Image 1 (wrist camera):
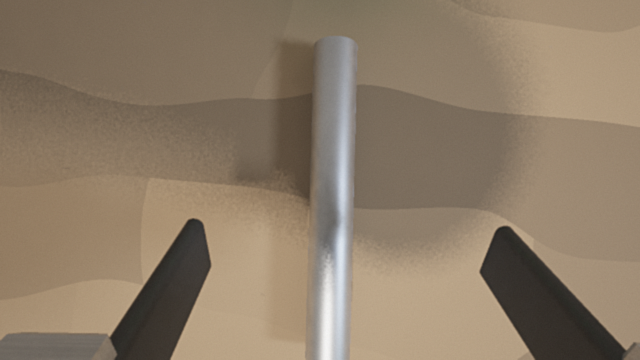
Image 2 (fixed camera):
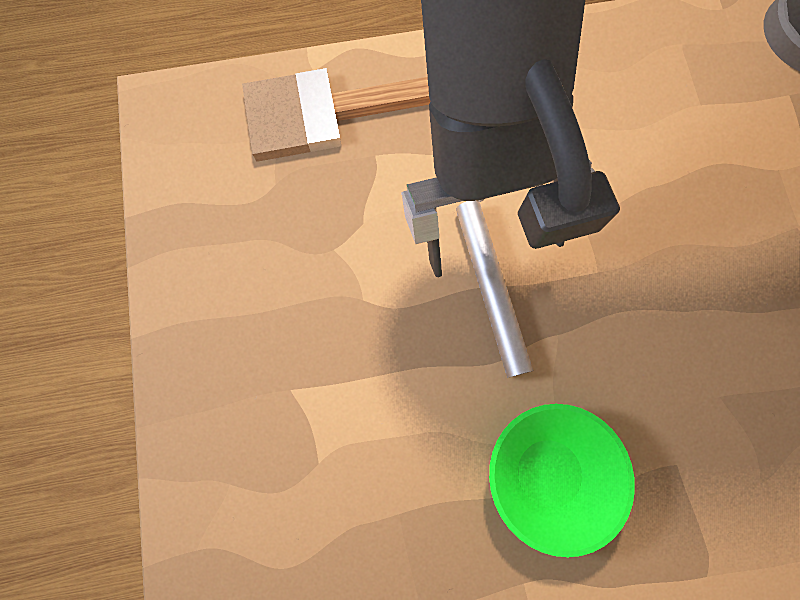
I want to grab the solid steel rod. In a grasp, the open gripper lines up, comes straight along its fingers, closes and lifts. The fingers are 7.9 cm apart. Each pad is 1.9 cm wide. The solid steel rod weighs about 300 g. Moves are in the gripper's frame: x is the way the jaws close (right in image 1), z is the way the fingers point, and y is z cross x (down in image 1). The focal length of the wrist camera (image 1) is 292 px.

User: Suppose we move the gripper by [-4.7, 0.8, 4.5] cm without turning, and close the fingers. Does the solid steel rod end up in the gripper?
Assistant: No
